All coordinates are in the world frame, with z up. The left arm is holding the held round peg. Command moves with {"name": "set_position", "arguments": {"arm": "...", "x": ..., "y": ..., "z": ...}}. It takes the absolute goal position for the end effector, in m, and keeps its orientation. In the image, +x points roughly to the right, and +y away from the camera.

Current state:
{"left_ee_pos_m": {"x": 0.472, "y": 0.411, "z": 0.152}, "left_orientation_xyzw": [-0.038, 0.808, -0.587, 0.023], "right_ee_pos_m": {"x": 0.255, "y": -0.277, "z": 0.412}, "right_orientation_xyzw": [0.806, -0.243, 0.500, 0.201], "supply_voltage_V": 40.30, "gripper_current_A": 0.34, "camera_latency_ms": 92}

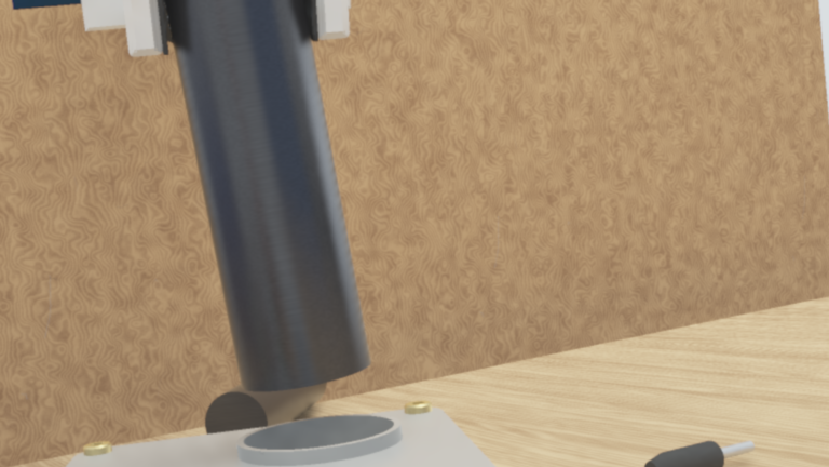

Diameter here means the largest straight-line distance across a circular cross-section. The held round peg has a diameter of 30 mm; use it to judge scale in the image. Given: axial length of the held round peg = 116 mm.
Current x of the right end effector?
0.255
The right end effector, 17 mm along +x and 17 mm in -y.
{"name": "set_position", "arguments": {"arm": "right", "x": 0.272, "y": -0.294, "z": 0.412}}
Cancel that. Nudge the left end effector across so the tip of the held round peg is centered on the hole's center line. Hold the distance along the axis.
{"name": "set_position", "arguments": {"arm": "left", "x": 0.473, "y": 0.399, "z": 0.152}}
